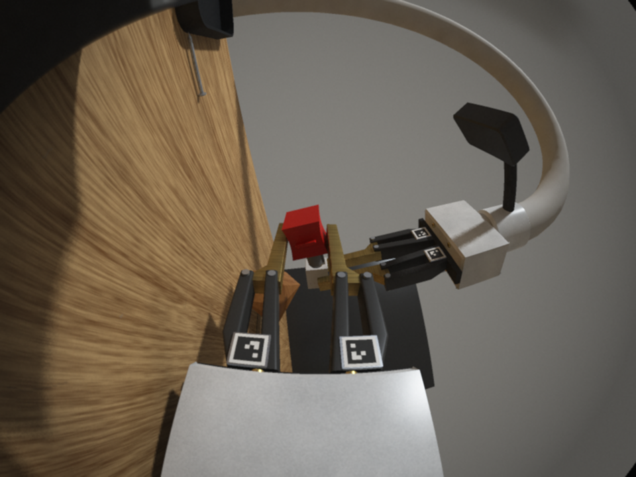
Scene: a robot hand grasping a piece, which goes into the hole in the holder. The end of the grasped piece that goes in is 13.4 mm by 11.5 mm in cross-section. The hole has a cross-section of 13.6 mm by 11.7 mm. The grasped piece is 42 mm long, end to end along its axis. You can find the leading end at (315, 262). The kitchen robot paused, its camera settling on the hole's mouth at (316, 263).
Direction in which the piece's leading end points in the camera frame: [0.26, 0.85, 0.46]
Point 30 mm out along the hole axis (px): (313, 236)
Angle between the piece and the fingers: 95°
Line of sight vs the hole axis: 50°
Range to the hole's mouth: 22.6 cm
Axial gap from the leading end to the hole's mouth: 18.6 mm
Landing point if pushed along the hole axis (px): (317, 279)
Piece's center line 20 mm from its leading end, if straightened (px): (313, 242)

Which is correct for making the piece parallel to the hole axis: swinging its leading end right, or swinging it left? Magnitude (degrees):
9° left

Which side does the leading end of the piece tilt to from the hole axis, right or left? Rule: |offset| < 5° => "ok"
Right

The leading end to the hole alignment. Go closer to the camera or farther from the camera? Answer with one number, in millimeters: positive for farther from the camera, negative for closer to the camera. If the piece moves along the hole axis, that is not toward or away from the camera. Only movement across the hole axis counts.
+21.1

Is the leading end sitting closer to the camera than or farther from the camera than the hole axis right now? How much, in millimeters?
21.1 mm closer

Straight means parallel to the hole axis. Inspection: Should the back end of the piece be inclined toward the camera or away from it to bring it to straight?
The back end should be inclined 6° toward the camera.
